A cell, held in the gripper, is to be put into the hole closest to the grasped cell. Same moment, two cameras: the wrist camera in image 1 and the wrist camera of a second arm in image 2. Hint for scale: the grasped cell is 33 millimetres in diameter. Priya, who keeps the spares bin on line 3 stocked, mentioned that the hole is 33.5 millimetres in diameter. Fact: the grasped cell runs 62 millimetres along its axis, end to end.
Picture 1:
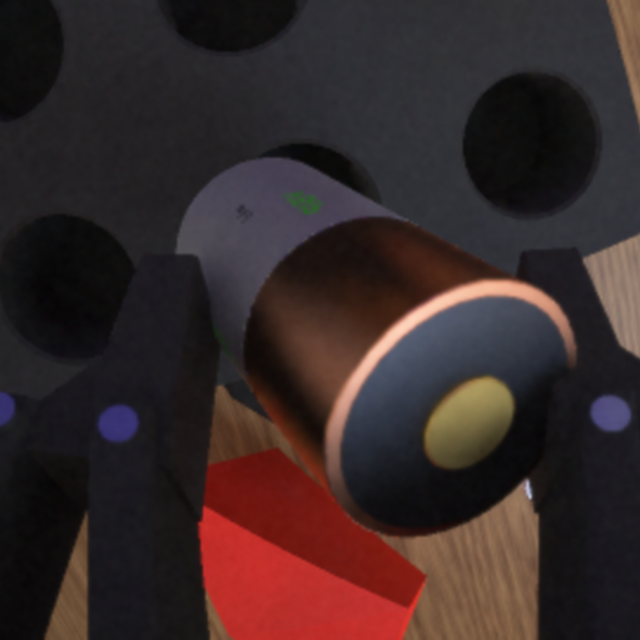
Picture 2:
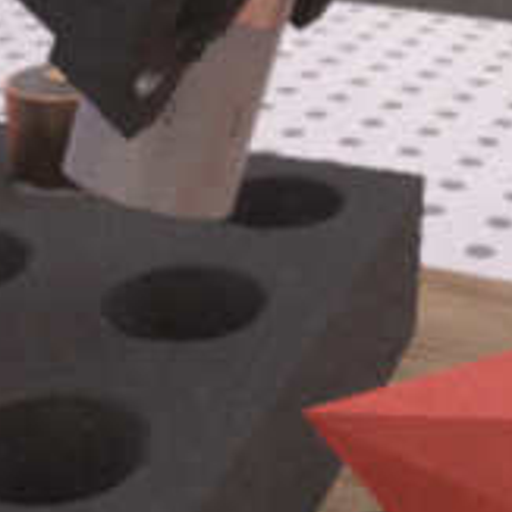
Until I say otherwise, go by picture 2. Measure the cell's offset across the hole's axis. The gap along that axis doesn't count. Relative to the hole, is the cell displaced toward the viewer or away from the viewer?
Toward the viewer

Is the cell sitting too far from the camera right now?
No

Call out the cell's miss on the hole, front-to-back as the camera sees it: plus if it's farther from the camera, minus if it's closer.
-6.0 mm

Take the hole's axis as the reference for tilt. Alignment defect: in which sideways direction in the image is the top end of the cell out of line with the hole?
Right

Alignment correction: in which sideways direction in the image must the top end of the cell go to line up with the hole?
Left

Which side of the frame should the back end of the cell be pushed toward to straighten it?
Left

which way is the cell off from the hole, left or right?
left

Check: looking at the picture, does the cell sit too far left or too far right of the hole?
Too far left

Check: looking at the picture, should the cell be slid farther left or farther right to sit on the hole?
Farther right

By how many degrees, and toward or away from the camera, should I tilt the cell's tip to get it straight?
9 degrees, away from the camera.
